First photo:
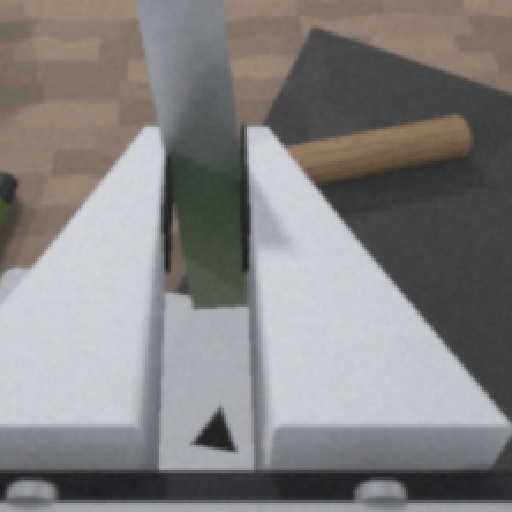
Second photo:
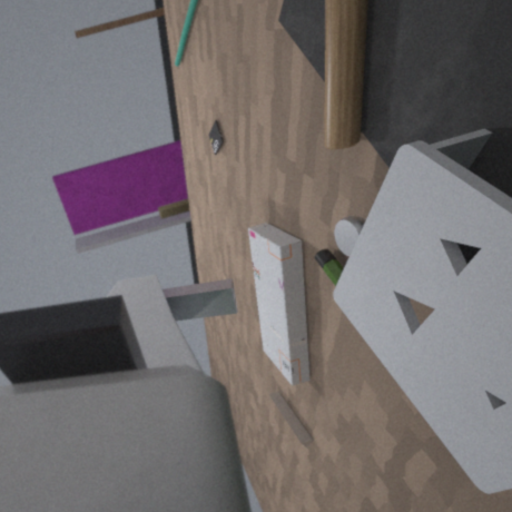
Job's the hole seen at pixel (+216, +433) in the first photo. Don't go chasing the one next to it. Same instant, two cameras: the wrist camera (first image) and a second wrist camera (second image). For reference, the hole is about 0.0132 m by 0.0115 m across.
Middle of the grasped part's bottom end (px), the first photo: (224, 294)
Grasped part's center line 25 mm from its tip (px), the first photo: (211, 200)
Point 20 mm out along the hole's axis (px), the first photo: (218, 415)
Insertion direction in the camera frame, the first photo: [-0.01, 0.58, 0.82]
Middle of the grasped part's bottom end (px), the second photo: (234, 293)
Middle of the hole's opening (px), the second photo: (458, 254)
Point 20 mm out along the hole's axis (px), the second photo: (398, 272)
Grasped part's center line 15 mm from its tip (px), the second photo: (189, 299)
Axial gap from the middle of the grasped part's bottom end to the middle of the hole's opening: 68.7 mm
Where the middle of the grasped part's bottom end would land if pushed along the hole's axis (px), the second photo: (428, 235)
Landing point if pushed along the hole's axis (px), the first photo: (216, 389)
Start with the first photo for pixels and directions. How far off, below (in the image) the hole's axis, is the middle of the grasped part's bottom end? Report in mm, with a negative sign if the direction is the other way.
-11.4
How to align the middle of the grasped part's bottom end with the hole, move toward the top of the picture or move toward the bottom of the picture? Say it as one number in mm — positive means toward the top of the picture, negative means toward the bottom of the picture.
-11.4
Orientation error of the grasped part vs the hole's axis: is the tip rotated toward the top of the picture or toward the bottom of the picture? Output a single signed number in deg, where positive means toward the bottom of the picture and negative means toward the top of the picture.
+19.0
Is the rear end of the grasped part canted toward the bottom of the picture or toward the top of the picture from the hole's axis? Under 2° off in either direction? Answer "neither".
Up
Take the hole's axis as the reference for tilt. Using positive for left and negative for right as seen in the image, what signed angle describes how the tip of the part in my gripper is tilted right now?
-7.1°
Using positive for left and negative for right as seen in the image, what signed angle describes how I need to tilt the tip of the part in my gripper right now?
7.1°
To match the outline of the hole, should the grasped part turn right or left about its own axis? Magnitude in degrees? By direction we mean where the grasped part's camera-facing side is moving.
9.6° left
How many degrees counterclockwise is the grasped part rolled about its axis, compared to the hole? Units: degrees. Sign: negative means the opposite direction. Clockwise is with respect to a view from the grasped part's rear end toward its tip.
+9.6
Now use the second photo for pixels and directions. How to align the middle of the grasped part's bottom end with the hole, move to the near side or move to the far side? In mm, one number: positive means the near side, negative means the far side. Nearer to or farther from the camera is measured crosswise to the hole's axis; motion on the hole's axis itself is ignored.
+7.4
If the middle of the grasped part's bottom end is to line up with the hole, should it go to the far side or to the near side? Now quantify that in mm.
7.4 mm to the near side
